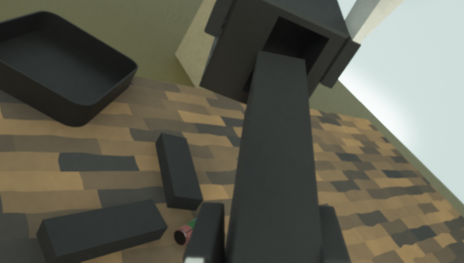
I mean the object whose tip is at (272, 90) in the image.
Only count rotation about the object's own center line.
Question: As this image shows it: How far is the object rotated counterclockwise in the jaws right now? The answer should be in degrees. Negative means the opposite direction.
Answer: -11.1
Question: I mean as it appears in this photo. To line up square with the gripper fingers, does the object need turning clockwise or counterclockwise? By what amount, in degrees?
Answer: 11.1 degrees counterclockwise
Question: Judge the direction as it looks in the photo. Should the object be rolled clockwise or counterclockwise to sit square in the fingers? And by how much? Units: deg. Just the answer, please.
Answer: 11.1 degrees counterclockwise
